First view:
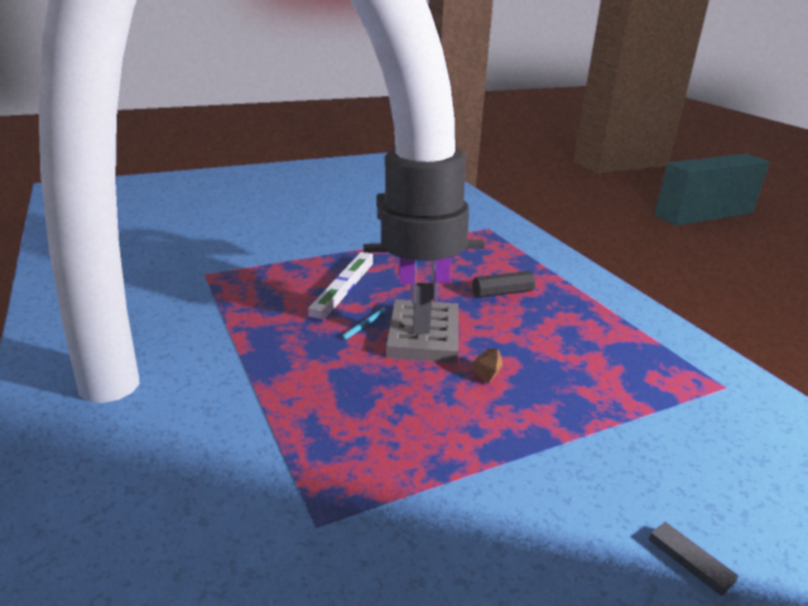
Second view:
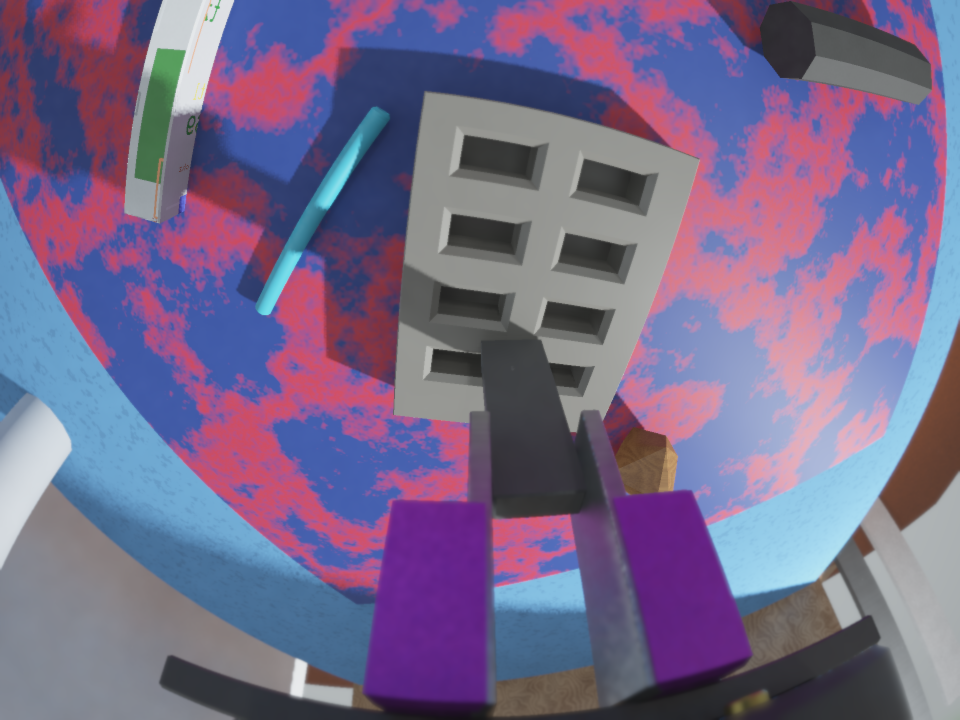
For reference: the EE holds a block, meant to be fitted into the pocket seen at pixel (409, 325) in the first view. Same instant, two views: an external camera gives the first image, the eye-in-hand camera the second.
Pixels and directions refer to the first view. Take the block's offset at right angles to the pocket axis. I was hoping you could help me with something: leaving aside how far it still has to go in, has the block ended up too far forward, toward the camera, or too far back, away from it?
forward
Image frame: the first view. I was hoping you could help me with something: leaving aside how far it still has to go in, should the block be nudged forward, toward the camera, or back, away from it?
back
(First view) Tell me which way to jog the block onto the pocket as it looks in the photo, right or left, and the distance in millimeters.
Left, 12.6 millimeters
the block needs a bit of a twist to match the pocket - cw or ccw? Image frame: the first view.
cw
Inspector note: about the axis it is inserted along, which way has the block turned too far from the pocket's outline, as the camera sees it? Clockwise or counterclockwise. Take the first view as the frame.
counterclockwise
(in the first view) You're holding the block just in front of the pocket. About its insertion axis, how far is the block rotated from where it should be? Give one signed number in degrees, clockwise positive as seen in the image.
-10°
